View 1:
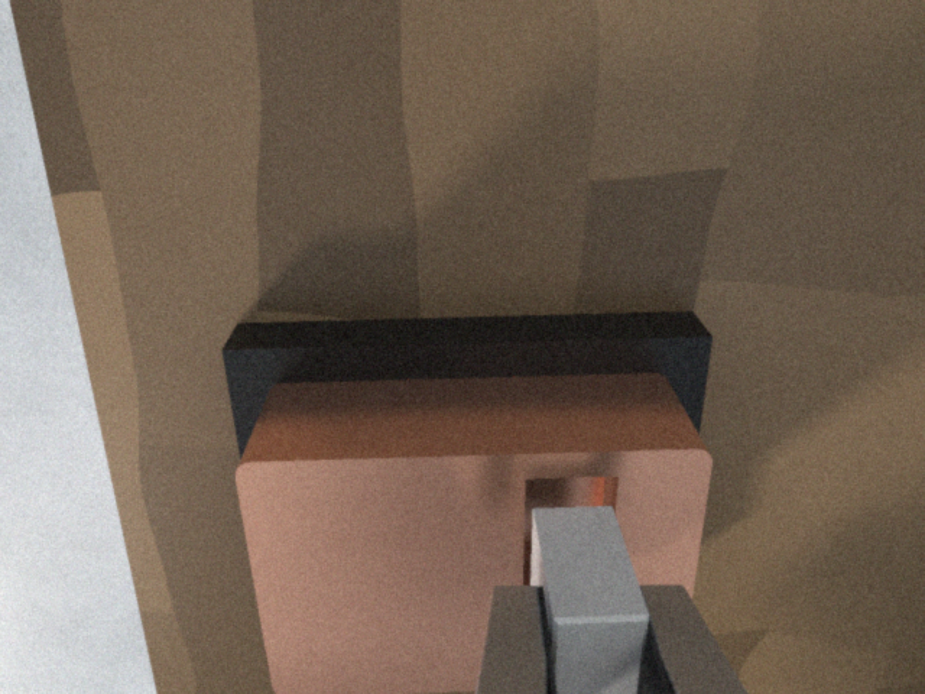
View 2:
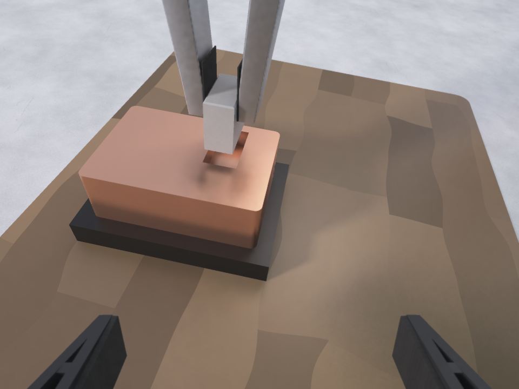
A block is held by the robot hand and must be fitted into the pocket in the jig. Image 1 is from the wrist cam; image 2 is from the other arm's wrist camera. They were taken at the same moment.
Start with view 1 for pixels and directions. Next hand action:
It's lined up and straight, so guide it straight in.
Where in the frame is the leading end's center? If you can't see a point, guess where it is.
[568, 564]
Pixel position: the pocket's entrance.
[568, 543]
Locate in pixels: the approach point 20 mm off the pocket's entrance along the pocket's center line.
[586, 621]
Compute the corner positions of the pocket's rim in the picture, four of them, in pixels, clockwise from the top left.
[525, 479], [618, 476], [607, 601], [522, 604]
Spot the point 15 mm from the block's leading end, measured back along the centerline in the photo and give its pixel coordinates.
[582, 626]
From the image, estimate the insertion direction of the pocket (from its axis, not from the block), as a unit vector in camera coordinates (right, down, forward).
[-0.03, -0.43, 0.90]
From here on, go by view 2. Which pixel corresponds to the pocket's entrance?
[226, 146]
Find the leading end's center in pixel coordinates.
[225, 136]
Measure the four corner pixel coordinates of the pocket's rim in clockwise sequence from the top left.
[218, 126], [248, 132], [236, 168], [202, 162]
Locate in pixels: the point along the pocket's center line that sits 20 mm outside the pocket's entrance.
[227, 114]
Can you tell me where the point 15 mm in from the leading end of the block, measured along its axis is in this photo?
[226, 111]
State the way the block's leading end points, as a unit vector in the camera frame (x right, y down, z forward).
[-0.09, 0.68, 0.73]
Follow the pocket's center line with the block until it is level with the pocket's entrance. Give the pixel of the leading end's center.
[225, 145]
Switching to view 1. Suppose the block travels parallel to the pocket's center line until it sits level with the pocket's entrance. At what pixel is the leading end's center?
[563, 542]
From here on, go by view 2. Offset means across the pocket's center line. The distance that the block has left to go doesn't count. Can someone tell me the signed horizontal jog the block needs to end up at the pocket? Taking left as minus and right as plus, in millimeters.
+0.9 mm
